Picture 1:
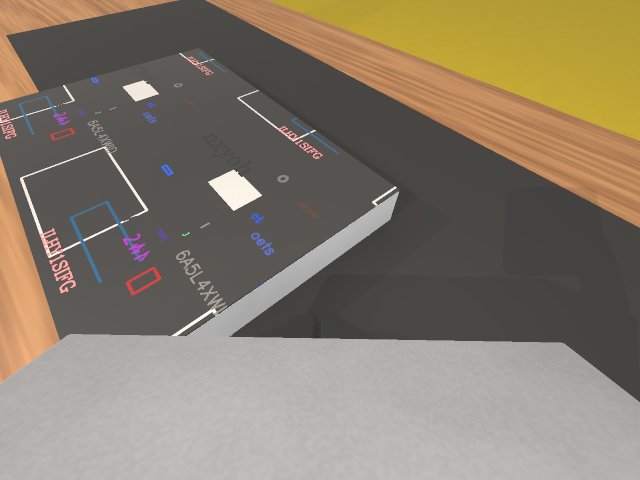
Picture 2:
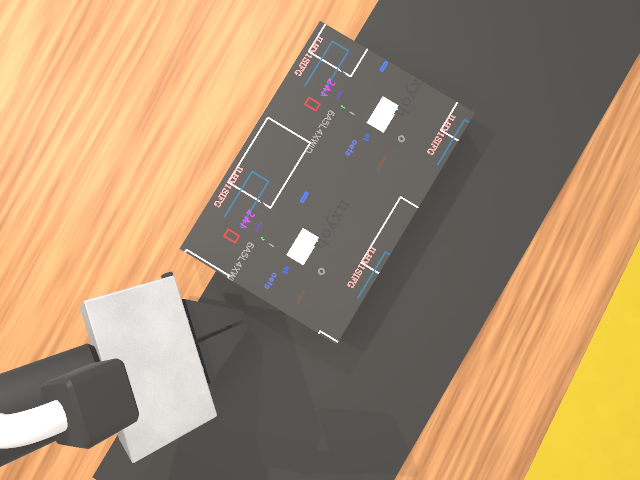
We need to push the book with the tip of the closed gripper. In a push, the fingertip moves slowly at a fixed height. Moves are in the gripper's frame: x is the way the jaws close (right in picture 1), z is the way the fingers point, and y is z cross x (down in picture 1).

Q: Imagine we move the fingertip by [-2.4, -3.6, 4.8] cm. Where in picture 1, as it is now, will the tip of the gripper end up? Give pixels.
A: [271, 208]

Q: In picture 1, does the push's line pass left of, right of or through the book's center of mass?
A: Right of it

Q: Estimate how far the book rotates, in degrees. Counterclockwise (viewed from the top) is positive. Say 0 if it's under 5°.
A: 8

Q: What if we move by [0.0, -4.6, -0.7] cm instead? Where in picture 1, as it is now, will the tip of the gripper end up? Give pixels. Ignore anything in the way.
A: [319, 212]

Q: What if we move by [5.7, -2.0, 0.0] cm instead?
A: [474, 280]
